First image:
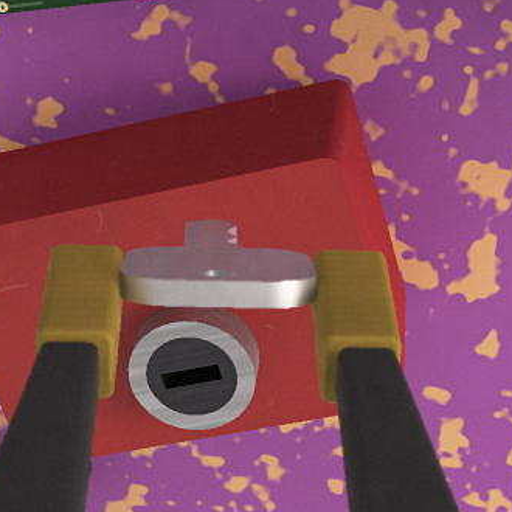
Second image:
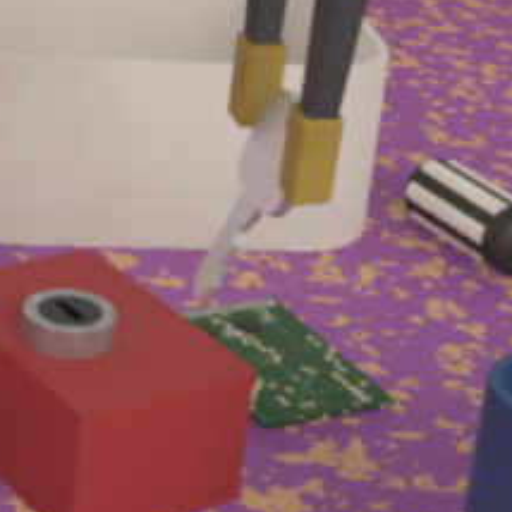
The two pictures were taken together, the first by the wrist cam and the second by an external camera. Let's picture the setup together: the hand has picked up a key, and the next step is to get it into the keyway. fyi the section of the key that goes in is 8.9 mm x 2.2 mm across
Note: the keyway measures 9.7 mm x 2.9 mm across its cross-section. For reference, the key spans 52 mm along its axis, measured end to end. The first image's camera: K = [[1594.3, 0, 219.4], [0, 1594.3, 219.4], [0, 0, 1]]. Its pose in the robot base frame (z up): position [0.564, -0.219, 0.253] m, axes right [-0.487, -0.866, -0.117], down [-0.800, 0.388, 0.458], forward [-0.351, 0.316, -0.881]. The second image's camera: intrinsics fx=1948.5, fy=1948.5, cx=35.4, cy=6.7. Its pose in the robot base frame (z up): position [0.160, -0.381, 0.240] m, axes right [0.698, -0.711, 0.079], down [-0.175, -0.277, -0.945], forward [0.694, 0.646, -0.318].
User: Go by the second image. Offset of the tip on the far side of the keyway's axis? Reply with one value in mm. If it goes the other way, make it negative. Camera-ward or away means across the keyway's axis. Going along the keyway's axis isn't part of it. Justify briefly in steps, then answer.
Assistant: The second image: tip at [199, 299], keyway at [69, 310]
The first image: tip at [214, 226], keyway at [191, 376]
Let g be the gap along the axis, d the offset away from the second image's camera, and s the offset to the right in the second image
s ≈ 28.7 mm
In the second image it looks 5.4 mm out along the axis: 0.89 g + 0.46 d - 0.02 s = 5.4
In the first image it looks -1.9 mm across the axis (right is positive): -0.99 d + 0.17 s = -1.9
Solving: g = 3.2 mm, d = 6.8 mm
Answer: 6.8
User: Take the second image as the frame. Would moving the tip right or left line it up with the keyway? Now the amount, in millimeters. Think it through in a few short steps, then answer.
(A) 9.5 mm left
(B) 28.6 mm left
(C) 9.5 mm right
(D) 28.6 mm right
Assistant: Tip at [199, 299], keyway at [69, 310]
Gap along the axis ≈ 3.0 mm
Pushed straight in, it lands at [198, 311]
Its miss has a component of 127.7 px right
Scale that way ≈ 4.46 px/mm
Offset = 127.7 / 4.46 = 28.6 mm
Answer: B
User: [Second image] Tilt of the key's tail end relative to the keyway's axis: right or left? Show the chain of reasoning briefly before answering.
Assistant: Tip at [199, 299]
30 mm back along its center line: [259, 189]
If it were straight, that would be at [213, 177]
The difference has a component of 47.1 px right
At about 4.55 px/mm, that's 47.1 / 4.55 = 10.4 mm
Its tail end leans asin(10.4 / 30) = 20° that way, so its tip points left
Answer: Right
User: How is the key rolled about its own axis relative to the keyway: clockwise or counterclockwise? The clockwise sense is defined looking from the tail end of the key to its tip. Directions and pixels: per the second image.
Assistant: Clockwise
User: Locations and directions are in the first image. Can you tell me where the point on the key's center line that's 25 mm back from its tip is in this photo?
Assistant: [216, 255]
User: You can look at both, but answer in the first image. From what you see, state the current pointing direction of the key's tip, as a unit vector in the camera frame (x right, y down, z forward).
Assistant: [-0.01, -0.15, 0.99]
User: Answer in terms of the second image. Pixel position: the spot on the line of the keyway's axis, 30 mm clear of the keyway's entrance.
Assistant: [81, 187]
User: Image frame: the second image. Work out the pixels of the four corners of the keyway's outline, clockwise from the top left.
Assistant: [52, 302], [63, 300], [87, 318], [76, 321]
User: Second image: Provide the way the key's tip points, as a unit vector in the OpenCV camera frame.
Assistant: [-0.42, 0.85, 0.32]
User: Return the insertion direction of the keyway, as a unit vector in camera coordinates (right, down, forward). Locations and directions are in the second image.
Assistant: [-0.08, 0.94, 0.32]
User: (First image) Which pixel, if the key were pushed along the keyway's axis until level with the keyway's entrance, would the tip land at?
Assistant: [217, 217]
